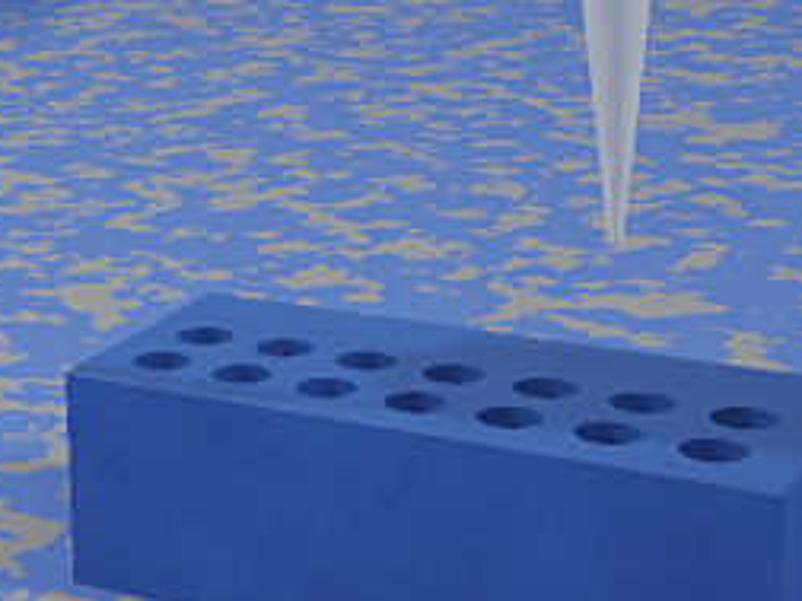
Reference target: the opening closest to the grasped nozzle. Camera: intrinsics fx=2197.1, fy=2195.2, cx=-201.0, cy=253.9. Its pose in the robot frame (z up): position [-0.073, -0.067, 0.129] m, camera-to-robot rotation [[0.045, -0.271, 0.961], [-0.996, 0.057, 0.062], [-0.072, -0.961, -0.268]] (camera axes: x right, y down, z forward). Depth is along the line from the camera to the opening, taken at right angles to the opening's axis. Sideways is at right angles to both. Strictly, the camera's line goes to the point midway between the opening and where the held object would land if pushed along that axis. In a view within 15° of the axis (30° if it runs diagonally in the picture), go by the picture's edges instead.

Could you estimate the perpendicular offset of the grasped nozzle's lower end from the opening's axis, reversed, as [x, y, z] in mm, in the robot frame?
[-0.8, 0.4, 0.0]
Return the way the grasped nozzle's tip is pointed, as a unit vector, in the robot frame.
[-0.01, -0.02, -1.00]
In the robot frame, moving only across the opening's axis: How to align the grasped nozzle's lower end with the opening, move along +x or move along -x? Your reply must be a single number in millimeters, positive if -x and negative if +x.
1
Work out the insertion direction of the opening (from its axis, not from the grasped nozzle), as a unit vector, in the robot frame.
[0.00, 0.00, -1.00]
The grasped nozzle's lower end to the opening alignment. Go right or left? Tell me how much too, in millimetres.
0 mm
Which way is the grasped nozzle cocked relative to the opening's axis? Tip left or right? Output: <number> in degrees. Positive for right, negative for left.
1
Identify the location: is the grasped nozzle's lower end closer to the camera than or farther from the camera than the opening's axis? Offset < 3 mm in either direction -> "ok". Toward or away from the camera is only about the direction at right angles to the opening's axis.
ok
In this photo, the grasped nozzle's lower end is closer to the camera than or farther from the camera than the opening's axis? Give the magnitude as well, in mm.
farther, 1 mm
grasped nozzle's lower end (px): (615, 243)
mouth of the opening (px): (608, 433)
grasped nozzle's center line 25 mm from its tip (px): (616, 32)
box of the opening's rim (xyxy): [573, 421, 644, 445]
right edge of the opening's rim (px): (644, 435)
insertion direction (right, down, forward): [0.07, 0.96, 0.27]
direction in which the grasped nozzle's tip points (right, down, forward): [0.09, 0.96, 0.25]
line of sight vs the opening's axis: 70°
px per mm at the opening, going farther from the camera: 2.9
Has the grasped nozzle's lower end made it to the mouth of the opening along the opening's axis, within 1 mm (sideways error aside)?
no
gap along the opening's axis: 23 mm
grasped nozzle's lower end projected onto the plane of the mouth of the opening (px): (610, 430)
